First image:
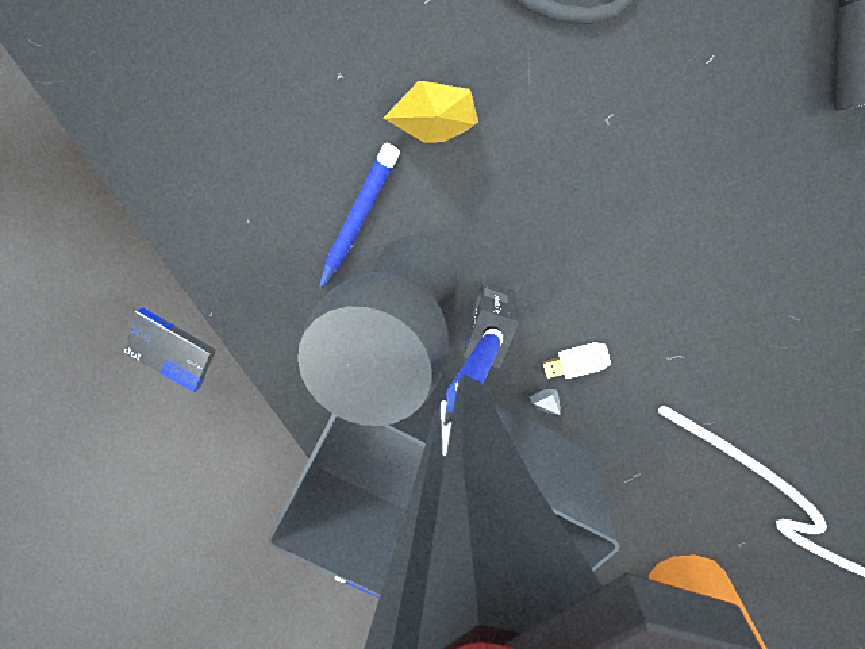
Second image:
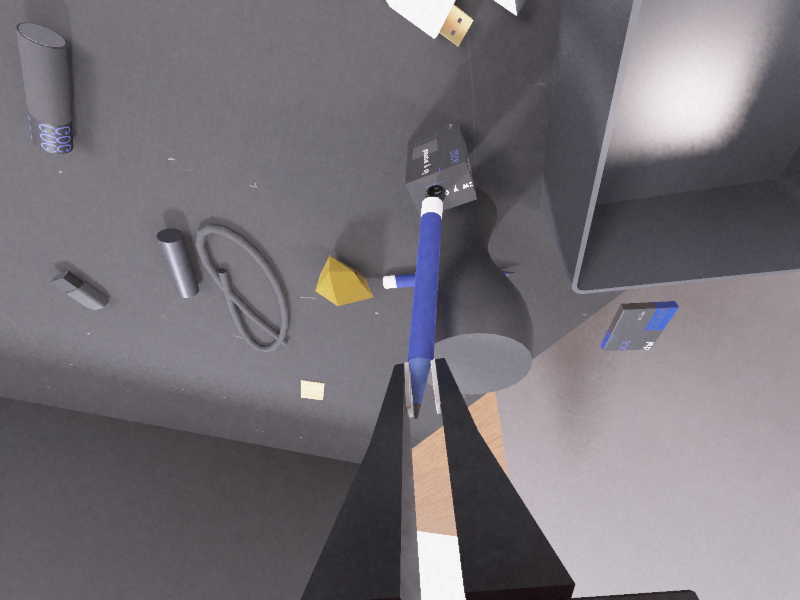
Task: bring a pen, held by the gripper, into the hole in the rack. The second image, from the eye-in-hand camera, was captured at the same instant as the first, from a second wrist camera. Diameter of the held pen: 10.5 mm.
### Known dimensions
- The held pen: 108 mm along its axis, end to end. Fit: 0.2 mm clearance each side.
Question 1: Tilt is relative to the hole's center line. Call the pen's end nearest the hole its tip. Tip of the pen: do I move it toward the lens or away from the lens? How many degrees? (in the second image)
Away from the lens, 14°
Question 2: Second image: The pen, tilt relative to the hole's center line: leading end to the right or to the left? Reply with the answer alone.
right
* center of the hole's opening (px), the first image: (491,334)
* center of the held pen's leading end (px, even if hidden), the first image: (493,337)
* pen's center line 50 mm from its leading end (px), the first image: (477,365)
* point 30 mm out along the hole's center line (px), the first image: (491,360)
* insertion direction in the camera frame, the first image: [0.13, -0.41, 0.90]
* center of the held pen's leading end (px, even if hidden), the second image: (432,203)
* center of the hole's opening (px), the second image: (435,194)
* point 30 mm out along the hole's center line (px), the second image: (437,228)
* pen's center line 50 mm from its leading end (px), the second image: (426,286)
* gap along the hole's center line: 7 mm
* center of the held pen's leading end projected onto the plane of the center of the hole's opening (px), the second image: (432,195)
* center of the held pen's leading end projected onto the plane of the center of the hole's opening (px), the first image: (493,332)
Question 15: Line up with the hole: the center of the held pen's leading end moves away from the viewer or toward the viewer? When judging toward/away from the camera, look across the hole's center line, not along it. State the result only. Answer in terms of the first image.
away
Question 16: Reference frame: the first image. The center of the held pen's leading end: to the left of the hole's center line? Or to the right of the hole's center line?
right
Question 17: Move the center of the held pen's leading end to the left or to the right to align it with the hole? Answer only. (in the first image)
left
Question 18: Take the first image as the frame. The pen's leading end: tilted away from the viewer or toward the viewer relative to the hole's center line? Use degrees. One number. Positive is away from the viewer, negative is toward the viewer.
12
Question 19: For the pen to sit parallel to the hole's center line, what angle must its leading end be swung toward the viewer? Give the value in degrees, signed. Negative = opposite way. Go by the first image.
12
